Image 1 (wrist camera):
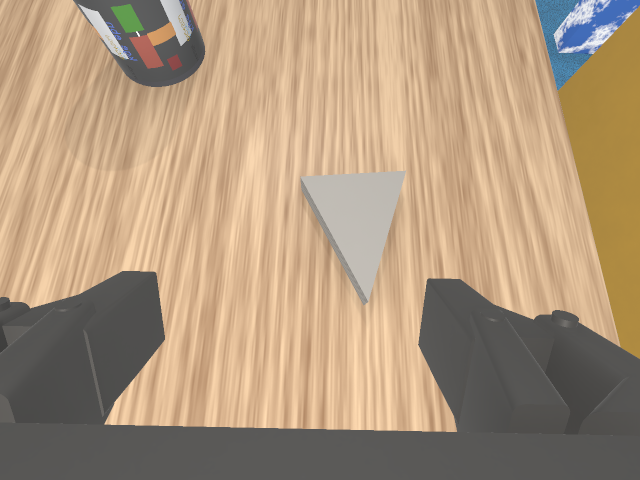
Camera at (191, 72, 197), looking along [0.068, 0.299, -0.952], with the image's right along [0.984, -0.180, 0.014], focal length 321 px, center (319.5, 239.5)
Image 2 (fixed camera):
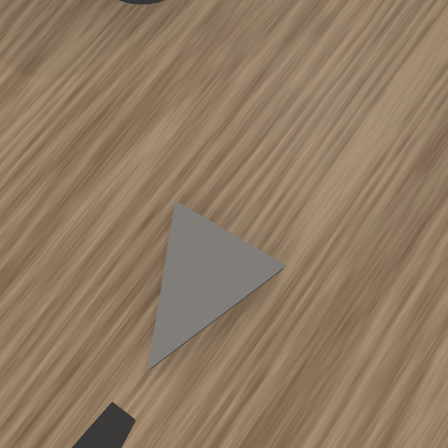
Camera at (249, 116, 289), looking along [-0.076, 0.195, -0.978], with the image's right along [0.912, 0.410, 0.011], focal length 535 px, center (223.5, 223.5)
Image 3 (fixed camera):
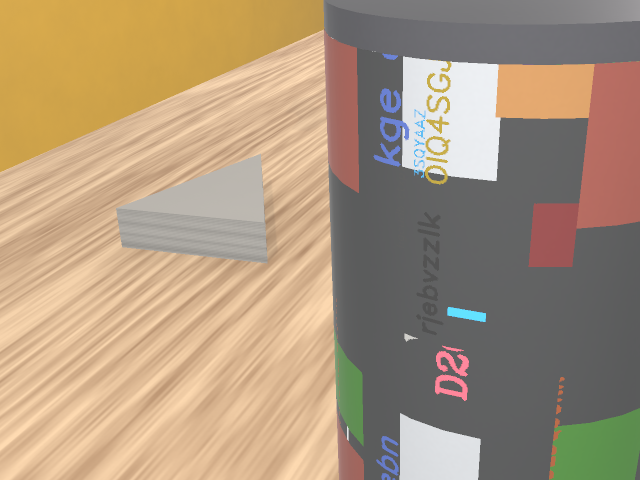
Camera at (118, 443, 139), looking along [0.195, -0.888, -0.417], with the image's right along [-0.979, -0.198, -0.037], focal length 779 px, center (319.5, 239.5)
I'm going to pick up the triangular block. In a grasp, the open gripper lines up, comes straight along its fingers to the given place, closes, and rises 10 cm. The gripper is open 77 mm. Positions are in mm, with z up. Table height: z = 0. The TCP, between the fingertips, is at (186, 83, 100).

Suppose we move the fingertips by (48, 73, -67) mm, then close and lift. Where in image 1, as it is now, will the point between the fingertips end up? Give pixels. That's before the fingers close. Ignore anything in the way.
(363, 178)

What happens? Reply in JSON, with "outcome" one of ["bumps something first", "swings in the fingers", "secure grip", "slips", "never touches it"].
{"outcome": "never touches it"}

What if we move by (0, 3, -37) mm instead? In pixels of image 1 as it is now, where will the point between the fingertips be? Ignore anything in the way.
(297, 312)
